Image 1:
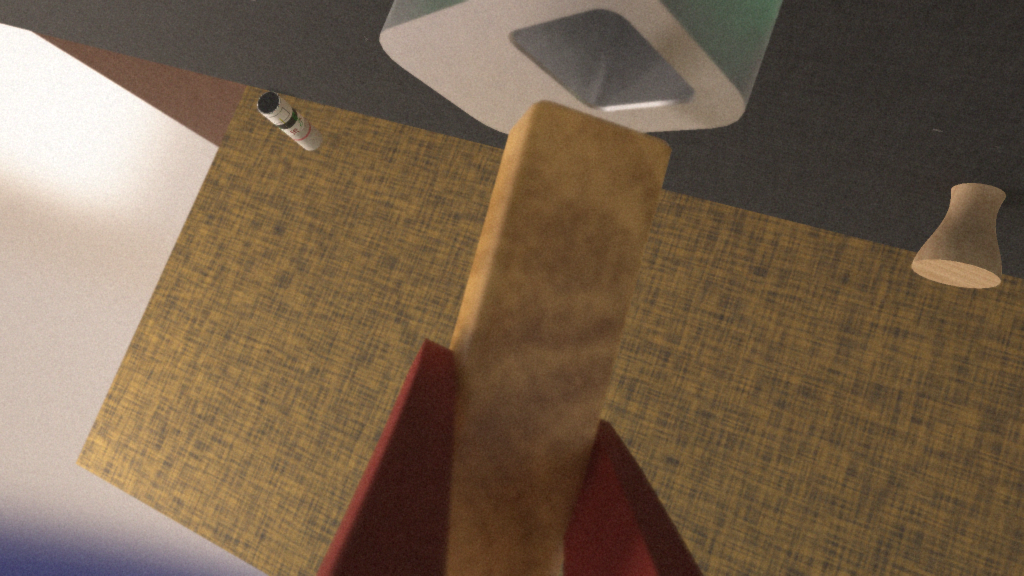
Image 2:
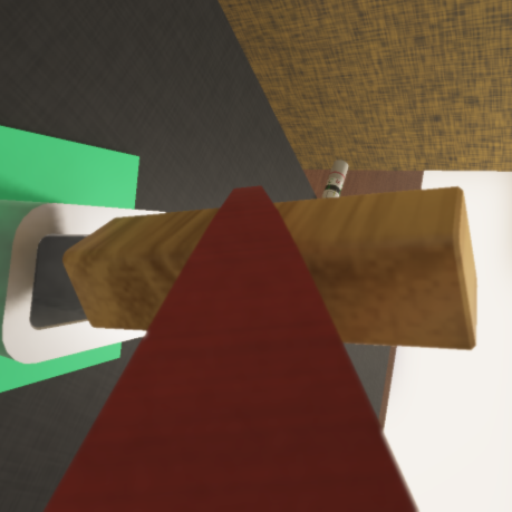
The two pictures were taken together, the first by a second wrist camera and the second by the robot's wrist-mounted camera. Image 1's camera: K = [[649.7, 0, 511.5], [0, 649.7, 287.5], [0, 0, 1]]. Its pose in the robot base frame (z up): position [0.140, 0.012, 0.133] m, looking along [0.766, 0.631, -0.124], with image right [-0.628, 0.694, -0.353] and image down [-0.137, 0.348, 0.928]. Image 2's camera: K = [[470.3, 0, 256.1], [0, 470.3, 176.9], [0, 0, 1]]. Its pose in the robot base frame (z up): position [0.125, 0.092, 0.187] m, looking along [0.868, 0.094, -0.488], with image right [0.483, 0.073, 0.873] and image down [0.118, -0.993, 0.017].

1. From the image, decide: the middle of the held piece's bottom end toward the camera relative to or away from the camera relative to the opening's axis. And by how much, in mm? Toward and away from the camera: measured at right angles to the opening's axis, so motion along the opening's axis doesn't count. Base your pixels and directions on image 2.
0.7 mm away
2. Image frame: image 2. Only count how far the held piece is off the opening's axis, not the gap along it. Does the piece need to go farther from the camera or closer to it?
Closer to the camera, by 0.7 mm.
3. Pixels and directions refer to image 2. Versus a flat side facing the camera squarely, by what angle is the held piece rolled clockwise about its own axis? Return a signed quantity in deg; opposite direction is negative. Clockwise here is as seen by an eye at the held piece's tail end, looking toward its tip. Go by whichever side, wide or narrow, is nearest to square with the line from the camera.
-31.1
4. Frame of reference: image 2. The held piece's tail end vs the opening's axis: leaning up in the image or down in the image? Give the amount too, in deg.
7.1 degrees up
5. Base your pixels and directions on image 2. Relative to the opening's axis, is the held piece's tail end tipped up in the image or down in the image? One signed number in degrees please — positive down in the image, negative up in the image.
-7.1
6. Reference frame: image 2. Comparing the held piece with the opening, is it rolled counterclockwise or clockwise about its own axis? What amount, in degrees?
28.9 degrees counterclockwise
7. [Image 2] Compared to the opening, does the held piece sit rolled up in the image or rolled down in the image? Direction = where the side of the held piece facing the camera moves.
Down
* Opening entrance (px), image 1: (600, 67)
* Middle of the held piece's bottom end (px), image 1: (586, 136)
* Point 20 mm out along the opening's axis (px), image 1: (556, 184)
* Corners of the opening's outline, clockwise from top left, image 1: (504, 35), (611, 7), (700, 99), (592, 110)
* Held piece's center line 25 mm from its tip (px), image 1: (544, 288)
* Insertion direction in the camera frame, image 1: [0.35, -0.93, 0.12]
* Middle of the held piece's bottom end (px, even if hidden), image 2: (105, 270)
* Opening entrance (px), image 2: (73, 279)
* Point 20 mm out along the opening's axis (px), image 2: (128, 289)
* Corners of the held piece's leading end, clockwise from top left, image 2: (60, 256), (116, 218), (141, 282), (92, 327)
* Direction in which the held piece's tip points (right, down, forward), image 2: [-0.88, 0.11, 0.47]
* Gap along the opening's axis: 10.0 mm
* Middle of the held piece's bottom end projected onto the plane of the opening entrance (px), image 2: (78, 266)
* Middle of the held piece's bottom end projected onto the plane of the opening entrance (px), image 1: (607, 80)
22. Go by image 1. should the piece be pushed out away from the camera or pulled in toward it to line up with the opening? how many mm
pulled in toward the camera, 3.2 mm
